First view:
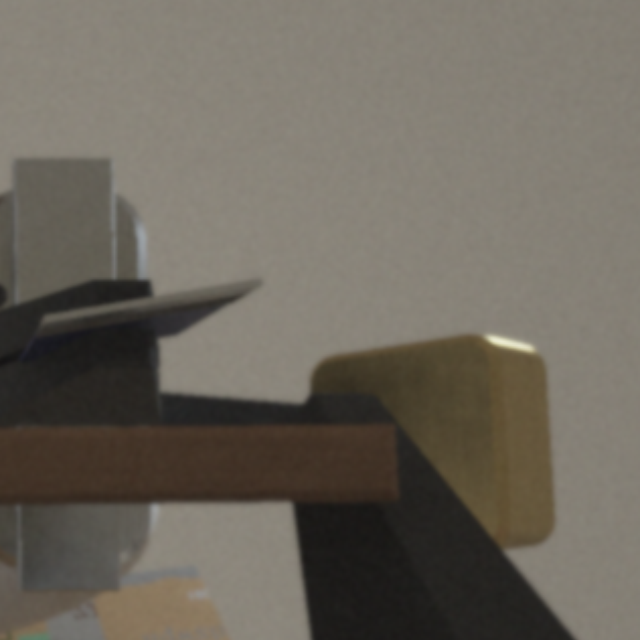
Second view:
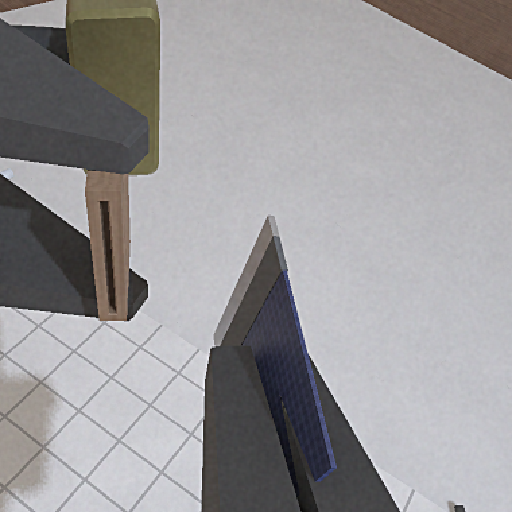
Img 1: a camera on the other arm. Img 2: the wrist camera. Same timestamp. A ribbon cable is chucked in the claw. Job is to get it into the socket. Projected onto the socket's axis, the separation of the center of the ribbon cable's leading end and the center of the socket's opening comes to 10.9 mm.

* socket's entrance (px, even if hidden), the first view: (116, 476)
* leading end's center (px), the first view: (154, 300)
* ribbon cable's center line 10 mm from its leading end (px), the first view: (134, 317)
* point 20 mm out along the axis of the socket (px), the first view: (84, 482)
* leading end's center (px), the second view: (239, 283)
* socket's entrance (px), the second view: (108, 265)
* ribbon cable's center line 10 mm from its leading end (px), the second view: (248, 335)
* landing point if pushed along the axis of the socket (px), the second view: (233, 234)
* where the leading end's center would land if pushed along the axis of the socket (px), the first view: (180, 272)

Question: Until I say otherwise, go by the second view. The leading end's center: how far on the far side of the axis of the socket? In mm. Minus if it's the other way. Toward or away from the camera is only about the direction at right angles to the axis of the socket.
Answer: -6

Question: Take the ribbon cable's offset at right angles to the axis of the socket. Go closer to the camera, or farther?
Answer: Farther.

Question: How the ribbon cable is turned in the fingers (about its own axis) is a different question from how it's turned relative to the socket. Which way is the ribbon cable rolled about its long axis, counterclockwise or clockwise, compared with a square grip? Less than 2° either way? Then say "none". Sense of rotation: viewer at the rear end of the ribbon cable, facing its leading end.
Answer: clockwise

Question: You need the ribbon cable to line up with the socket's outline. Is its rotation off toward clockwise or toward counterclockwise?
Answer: It's off toward clockwise.

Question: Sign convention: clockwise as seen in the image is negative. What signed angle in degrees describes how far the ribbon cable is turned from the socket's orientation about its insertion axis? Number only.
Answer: -9.6

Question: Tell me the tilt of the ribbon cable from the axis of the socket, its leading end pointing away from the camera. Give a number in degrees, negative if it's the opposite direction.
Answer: -0.5

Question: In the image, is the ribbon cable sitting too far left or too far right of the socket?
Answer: Right

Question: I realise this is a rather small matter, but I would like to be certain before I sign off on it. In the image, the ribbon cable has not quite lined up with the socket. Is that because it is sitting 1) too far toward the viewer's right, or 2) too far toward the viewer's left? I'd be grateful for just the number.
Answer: 1
